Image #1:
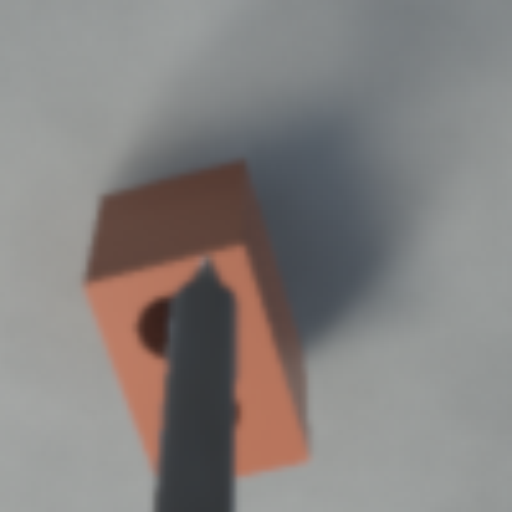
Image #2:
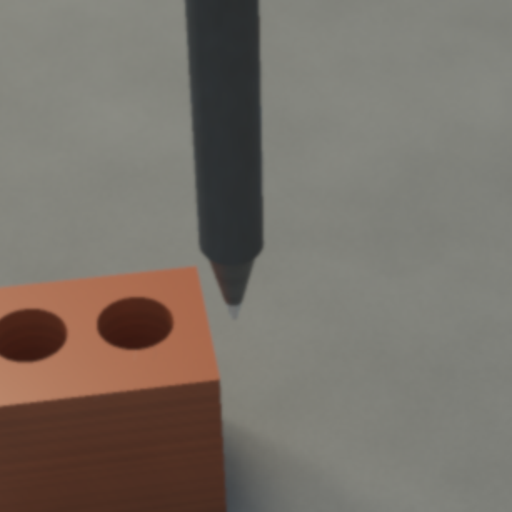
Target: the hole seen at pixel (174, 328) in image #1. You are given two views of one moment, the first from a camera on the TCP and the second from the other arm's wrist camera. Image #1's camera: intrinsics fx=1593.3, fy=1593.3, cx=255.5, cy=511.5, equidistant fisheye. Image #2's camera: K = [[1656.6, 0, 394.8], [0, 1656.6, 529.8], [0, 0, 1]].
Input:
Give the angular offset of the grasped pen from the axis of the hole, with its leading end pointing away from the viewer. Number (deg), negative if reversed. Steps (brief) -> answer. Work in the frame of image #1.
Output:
If it were straight, the grasped pen would be seen about 27° from end-on
It's seen about 27° from end-on
Its rear end leans 27 - 27 = 0°
So: 0

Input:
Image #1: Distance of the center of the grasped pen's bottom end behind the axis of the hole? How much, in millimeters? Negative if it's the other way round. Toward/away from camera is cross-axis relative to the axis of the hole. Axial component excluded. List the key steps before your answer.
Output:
Image #1: leading end at (207, 259), hole at (174, 328)
Image #2: leading end at (234, 317), hole at (135, 323)
Let g be the gap along the axis, d the offset away from image #1's camera, and s the offset to the right in image #1
s ≈ 4.1 mm
In image #1 it looks -10.3 mm out along the axis: 0.5 g + 0.87 d - 0.01 s = -10.3
In image #2 it looks -0.4 mm out along the axis: 0.72 g + 0.21 d - 0.66 s = -0.4
Solving: g = 8.0 mm, d = -16.4 mm
So: -16.4
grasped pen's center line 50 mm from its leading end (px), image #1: (196, 456)
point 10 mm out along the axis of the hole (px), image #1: (171, 362)
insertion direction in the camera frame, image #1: [0.00, -0.59, 0.81]
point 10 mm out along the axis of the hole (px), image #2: (130, 273)
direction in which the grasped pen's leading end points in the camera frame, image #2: [-0.05, 0.63, 0.77]
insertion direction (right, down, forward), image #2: [-0.05, 0.63, 0.77]
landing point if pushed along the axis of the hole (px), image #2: (235, 356)
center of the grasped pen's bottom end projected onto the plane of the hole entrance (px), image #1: (209, 235)
